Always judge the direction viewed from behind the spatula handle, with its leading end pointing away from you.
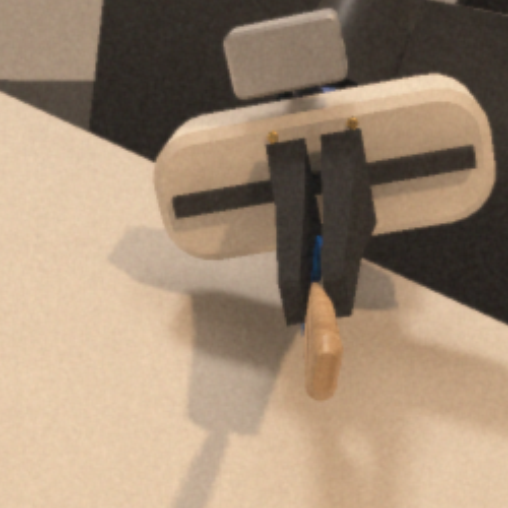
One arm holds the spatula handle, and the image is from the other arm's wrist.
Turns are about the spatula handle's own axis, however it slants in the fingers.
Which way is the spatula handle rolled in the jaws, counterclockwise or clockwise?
counterclockwise
